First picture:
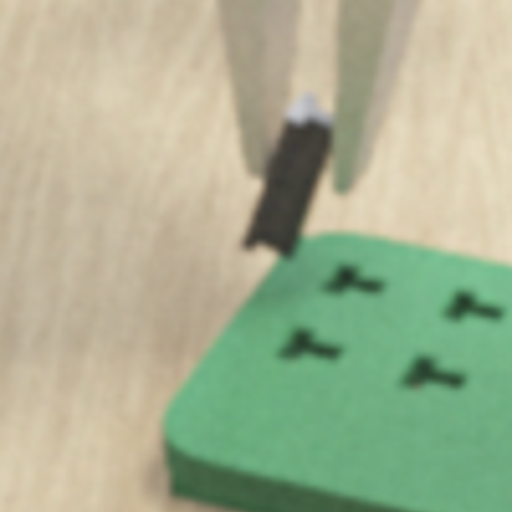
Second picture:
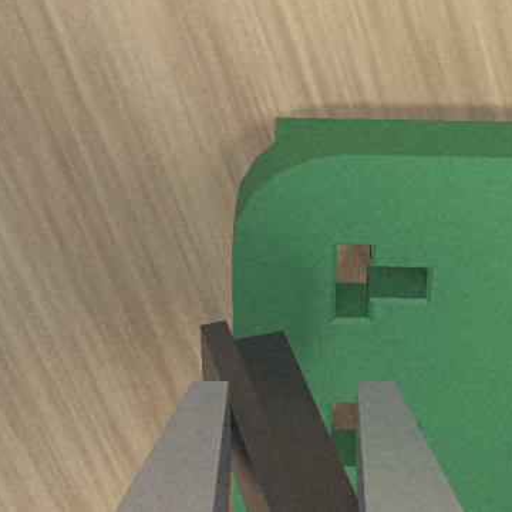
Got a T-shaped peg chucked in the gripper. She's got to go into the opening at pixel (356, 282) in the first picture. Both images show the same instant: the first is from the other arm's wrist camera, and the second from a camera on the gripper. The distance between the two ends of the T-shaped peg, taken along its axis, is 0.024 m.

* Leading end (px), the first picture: [270, 245]
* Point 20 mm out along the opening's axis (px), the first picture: [360, 161]
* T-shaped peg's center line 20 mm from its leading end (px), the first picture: [310, 137]
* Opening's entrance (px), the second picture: [381, 285]
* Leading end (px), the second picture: [242, 350]
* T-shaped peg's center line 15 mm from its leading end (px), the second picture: [291, 470]
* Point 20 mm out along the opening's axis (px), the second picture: [389, 442]
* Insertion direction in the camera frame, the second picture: [0.00, -0.52, 0.85]
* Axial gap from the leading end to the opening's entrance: 5.2 mm
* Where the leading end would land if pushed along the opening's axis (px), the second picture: [245, 312]
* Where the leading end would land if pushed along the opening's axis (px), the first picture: [270, 276]
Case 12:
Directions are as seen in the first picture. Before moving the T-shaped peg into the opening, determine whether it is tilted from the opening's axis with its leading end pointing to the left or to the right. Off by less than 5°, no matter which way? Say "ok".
Left
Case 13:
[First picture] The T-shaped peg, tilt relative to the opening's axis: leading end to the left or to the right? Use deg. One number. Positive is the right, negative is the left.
-16
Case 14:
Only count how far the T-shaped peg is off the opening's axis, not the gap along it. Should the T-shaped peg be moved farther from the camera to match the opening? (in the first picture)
No
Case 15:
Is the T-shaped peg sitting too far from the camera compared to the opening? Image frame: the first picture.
Yes
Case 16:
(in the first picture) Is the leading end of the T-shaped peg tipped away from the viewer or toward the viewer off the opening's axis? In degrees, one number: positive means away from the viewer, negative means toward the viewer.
7
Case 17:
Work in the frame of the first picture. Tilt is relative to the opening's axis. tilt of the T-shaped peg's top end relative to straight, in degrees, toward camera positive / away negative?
+7°
